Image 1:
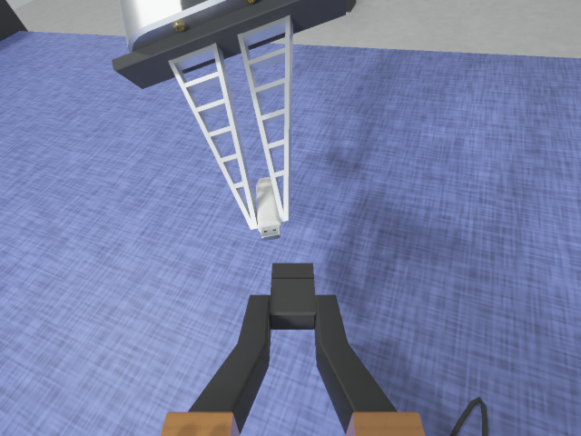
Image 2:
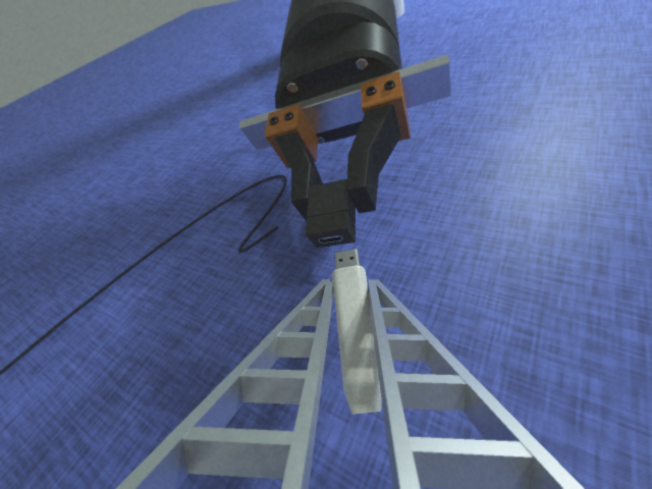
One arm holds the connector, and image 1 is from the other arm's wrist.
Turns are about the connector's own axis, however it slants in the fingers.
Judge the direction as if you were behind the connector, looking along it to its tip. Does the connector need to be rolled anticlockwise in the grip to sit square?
No
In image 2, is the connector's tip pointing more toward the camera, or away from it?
Away
